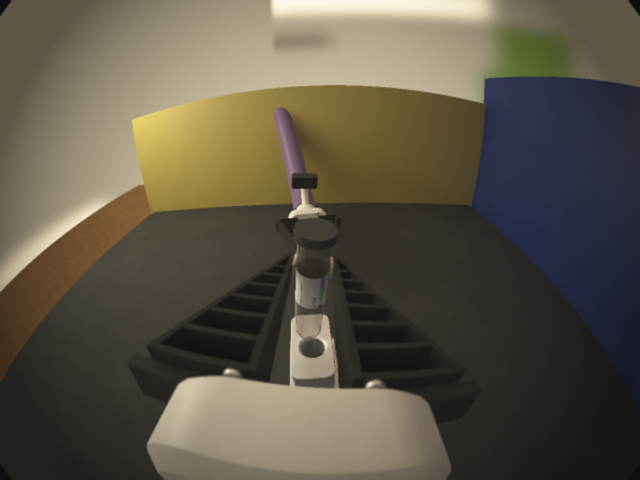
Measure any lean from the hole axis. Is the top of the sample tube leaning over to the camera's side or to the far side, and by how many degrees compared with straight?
To the camera's side, 4.0 degrees.
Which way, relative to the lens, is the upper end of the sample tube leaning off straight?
Toward the lens
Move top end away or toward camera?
away
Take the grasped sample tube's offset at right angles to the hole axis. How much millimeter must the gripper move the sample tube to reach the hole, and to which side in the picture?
4.6 mm to the right
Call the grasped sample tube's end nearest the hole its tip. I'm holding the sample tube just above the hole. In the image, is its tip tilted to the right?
No
